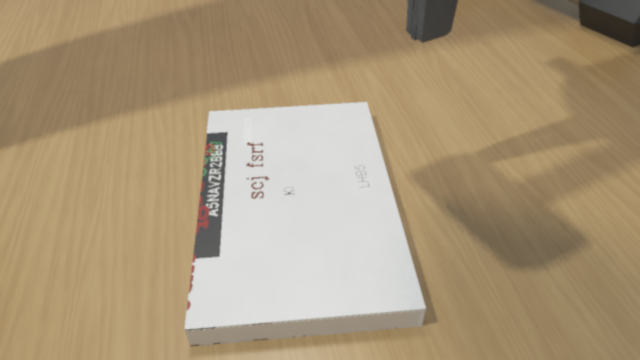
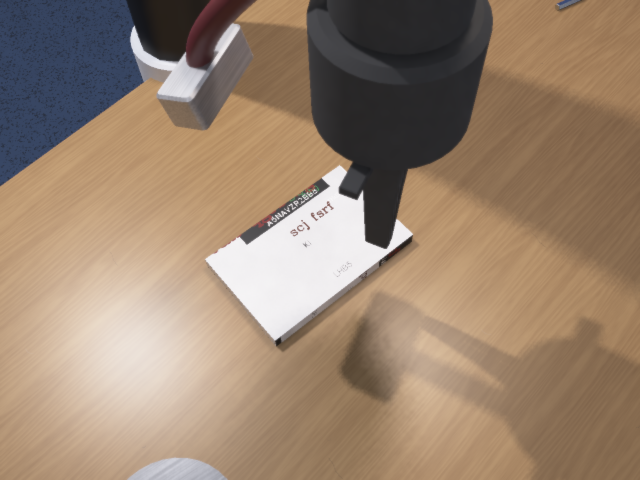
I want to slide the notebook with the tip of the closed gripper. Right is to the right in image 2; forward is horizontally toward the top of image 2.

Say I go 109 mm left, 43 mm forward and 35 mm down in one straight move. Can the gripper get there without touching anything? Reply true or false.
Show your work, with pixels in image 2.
Path of the gripper's tip: (378, 240) to (220, 215)
Height above the table: 75 mm to 39 mm
Nothing is in the way.
Answer: true
